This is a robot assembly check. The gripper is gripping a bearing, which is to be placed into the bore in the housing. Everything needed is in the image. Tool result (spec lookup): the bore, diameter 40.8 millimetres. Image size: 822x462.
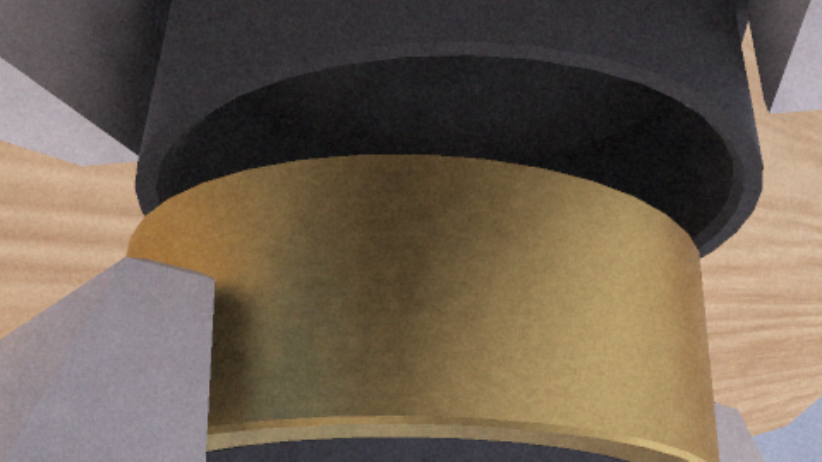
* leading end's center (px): [422, 281]
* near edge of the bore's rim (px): [466, 61]
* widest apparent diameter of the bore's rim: 567 px
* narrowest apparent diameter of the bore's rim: 246 px
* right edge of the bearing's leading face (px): [694, 286]
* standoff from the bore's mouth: 4.7 mm
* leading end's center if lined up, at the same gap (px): [458, 273]
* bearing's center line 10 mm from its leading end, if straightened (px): [418, 427]
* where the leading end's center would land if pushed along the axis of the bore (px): [424, 219]

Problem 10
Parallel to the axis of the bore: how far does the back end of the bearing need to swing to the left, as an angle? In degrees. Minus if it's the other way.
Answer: -2

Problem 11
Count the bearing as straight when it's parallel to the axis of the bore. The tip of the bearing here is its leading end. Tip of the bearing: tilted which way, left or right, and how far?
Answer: 2° to the right

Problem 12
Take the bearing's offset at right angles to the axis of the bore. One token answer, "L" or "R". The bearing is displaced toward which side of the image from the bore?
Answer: L

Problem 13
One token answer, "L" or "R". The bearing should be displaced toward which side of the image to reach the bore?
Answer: R

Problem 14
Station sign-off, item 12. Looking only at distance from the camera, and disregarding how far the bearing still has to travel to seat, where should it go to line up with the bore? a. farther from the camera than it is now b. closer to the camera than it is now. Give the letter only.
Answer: b

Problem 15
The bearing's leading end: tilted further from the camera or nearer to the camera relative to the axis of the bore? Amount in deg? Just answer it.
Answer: 1° nearer
